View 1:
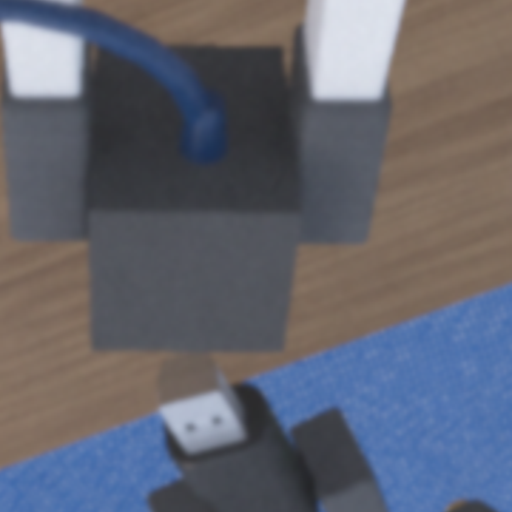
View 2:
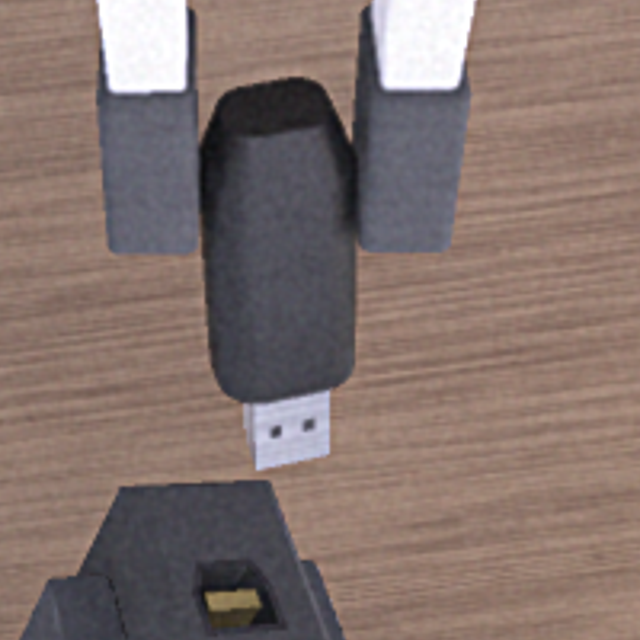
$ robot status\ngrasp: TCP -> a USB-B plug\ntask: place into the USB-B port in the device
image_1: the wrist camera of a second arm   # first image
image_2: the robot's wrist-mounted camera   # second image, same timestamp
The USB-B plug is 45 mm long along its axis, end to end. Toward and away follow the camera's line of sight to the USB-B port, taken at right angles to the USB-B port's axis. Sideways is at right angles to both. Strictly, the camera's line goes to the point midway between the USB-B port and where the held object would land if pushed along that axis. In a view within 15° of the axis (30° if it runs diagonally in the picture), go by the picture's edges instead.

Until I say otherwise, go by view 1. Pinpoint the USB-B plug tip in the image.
(186, 376)
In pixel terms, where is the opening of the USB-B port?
(194, 299)
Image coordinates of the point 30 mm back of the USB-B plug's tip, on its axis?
(253, 483)
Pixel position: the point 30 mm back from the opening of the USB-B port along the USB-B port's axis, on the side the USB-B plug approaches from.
(185, 462)
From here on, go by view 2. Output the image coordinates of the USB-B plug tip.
(283, 438)
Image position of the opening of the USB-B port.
(235, 596)
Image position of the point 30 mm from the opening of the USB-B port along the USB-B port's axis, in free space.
(335, 435)
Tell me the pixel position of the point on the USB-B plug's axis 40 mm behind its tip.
(276, 149)
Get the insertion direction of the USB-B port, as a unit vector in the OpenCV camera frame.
[-0.31, 0.70, 0.65]
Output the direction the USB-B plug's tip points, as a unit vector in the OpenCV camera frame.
[0.07, 0.75, 0.66]
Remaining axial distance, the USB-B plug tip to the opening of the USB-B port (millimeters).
21.0 mm
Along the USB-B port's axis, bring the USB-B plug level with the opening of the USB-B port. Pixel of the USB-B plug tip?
(219, 548)
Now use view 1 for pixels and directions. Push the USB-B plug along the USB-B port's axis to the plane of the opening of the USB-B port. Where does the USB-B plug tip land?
(192, 258)
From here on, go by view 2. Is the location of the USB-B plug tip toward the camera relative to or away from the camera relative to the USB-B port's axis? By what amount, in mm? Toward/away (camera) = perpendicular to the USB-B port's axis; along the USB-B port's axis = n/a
Away, 4.7 mm
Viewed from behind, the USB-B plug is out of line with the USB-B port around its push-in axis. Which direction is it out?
Clockwise
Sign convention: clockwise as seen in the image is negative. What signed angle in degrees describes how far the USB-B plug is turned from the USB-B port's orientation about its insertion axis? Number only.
-4.3
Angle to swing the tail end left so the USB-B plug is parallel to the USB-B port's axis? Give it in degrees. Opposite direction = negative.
-20.1
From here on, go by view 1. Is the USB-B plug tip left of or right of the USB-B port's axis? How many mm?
Left, 0.5 mm
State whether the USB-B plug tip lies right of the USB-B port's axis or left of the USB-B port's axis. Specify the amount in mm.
Left, 0.5 mm
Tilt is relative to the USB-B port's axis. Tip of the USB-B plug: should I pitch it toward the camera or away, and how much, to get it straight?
Away, 9.3°
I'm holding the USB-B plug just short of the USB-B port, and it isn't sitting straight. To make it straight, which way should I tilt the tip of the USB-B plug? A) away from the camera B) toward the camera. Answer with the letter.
A
